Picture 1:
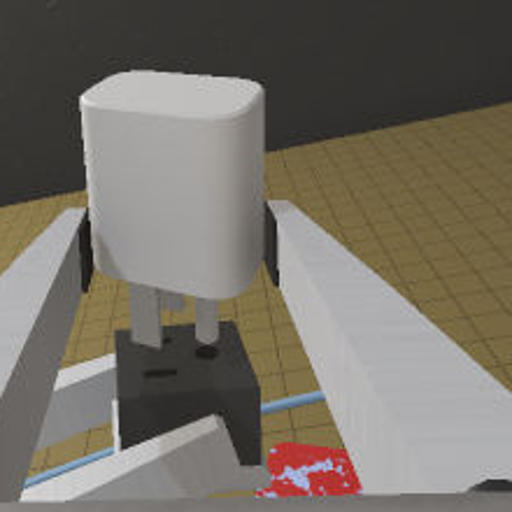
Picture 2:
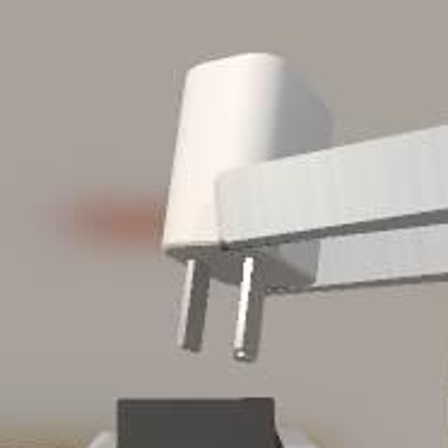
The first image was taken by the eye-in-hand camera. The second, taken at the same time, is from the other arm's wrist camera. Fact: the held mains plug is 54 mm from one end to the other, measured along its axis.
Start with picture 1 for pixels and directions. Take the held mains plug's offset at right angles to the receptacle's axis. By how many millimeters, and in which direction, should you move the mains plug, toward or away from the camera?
6.0 mm away from the camera

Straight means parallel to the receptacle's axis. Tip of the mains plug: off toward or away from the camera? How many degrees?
Away, 8.1°

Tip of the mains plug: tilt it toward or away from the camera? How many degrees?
Toward, 8.1°

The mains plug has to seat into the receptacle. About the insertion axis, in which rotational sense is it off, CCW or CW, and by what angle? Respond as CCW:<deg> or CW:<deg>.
CW:29.1

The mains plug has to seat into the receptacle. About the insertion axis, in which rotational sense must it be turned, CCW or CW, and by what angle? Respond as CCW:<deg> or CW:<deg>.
CCW:29.1
